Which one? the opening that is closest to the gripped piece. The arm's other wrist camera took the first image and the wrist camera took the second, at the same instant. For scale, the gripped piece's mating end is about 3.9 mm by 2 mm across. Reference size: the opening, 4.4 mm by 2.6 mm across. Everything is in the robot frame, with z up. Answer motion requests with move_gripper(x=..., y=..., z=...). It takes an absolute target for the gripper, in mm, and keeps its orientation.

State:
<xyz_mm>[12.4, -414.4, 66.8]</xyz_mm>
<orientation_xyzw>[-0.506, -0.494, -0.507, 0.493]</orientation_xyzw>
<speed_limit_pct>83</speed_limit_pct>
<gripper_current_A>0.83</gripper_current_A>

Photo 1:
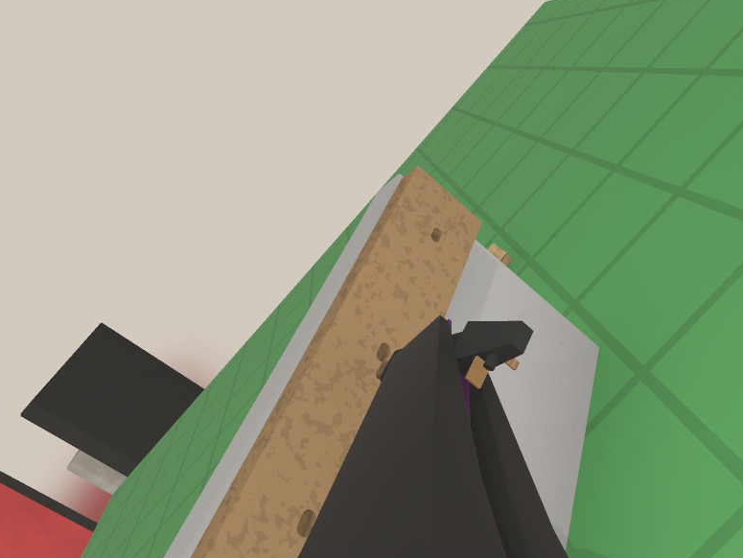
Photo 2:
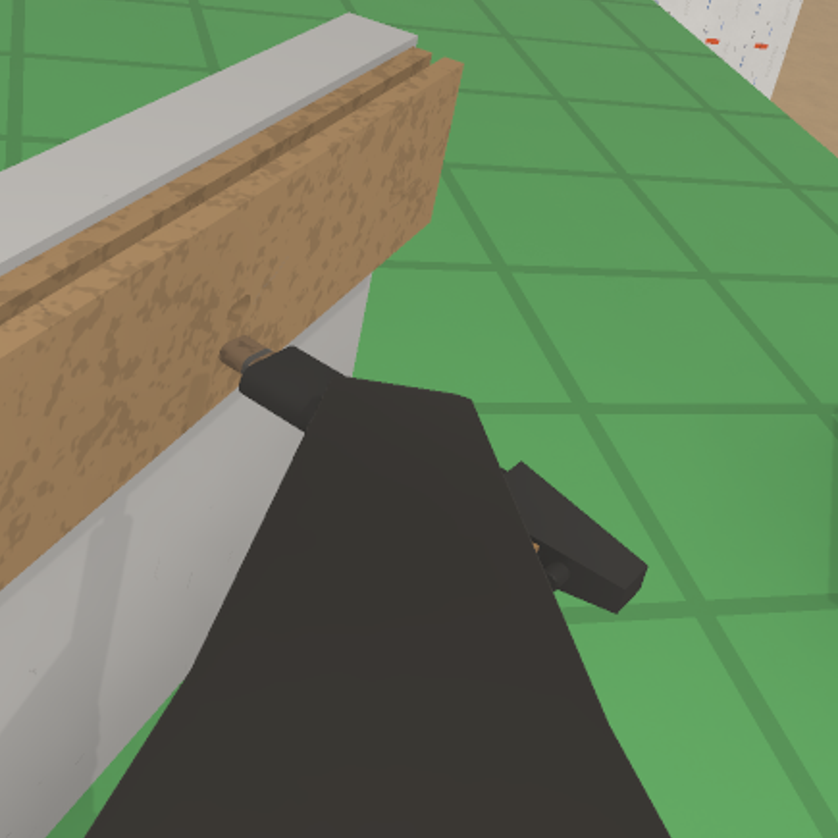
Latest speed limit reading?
83%

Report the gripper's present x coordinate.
12.4
